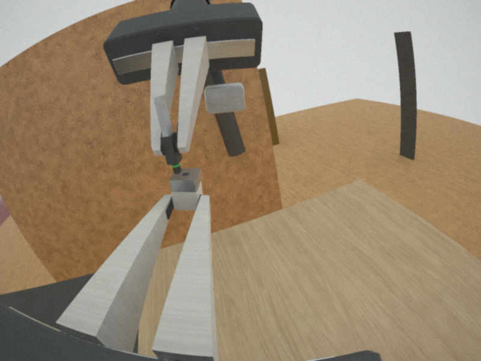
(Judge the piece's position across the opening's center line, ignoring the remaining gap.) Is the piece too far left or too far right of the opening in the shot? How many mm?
Left, 4.7 mm

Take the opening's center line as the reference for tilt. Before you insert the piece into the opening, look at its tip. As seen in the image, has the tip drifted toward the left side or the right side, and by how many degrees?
The right side, 8 degrees

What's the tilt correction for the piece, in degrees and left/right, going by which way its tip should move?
8° left

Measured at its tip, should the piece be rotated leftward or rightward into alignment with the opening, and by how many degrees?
Leftward, 8°

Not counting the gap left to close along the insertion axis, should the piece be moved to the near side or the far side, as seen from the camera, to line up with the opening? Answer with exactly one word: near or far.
far
